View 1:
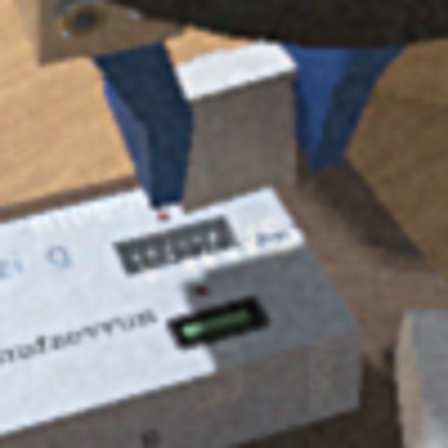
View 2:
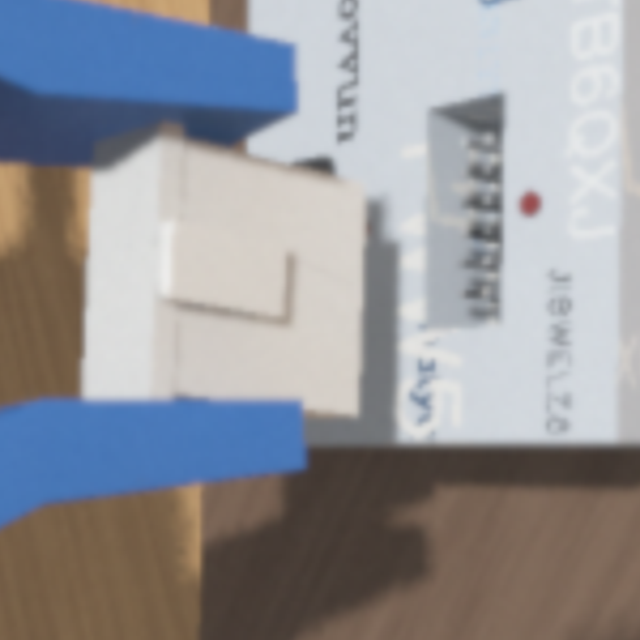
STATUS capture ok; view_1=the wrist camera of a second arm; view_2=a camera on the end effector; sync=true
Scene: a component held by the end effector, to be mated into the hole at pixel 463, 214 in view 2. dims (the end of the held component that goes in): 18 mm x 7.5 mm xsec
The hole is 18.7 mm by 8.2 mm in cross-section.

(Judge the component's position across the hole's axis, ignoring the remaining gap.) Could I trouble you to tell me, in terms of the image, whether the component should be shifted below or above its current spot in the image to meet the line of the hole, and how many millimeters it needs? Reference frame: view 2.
Above, 8.5 mm
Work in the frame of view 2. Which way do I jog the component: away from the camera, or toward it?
toward
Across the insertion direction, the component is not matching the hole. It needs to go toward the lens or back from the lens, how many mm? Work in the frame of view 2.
Toward the lens, 1.6 mm.
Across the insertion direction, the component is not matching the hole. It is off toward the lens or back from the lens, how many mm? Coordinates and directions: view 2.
Back from the lens, 1.6 mm.
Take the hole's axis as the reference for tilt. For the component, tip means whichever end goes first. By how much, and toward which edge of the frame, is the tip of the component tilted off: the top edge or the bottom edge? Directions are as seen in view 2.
3° toward the bottom edge
